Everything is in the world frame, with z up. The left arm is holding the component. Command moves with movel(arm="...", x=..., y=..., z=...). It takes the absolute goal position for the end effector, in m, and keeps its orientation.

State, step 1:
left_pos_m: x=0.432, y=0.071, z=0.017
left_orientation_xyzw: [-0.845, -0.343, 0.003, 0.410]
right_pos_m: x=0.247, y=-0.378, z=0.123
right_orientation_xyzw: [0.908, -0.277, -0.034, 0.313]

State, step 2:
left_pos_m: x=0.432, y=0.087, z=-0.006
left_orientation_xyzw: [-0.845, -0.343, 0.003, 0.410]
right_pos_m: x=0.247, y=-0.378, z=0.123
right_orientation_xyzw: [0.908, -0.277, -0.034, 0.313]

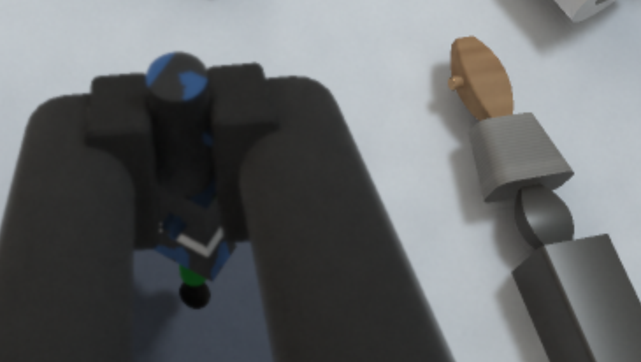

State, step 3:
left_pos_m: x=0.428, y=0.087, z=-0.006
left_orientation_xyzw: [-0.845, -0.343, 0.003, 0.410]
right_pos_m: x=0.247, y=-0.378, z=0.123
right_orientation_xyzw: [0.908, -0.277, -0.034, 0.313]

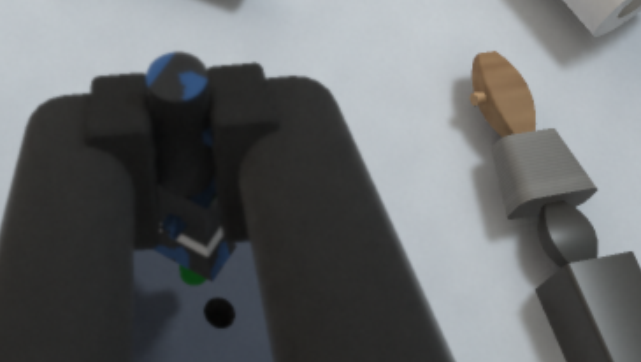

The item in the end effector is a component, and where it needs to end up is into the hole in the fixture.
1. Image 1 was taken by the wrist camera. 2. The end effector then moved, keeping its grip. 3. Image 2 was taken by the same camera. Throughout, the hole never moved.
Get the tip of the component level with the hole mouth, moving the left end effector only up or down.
movel(arm="left", x=0.428, y=0.087, z=-0.011)
